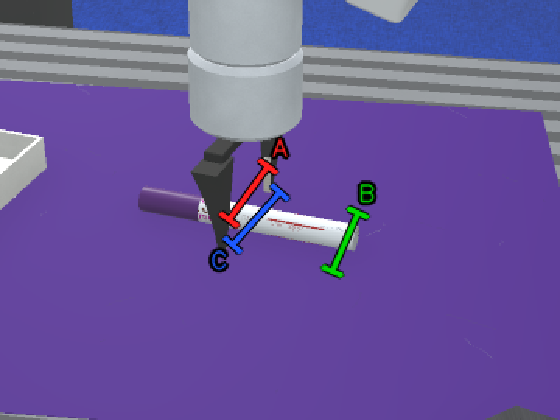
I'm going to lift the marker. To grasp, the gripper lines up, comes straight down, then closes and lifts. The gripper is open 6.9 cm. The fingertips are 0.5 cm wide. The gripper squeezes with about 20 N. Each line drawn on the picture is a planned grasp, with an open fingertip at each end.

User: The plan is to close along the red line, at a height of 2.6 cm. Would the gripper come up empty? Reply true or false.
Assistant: true
